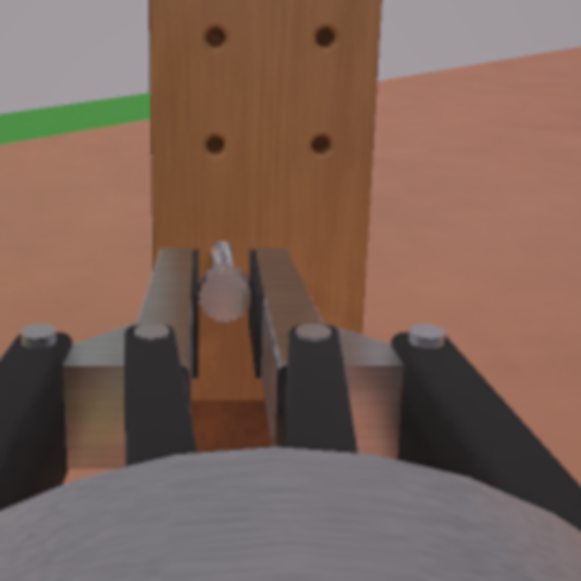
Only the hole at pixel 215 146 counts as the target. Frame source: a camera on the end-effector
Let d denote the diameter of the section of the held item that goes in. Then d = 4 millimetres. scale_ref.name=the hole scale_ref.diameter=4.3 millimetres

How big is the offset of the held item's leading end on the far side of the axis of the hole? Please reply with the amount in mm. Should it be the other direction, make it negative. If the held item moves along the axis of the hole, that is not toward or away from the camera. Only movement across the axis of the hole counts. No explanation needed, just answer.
+20.2
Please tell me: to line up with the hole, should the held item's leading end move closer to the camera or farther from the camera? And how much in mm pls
20.2 mm closer
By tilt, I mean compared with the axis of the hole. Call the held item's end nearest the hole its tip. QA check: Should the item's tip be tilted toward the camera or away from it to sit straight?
The tip should be tilted 2° toward the camera.
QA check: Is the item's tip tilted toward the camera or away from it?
The tip is tilted 2° away from the camera.
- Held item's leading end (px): (221, 249)
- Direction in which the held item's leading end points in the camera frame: [0.00, -0.25, 0.97]
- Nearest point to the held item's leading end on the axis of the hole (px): (216, 156)
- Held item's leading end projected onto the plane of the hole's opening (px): (220, 235)
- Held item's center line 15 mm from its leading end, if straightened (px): (224, 276)
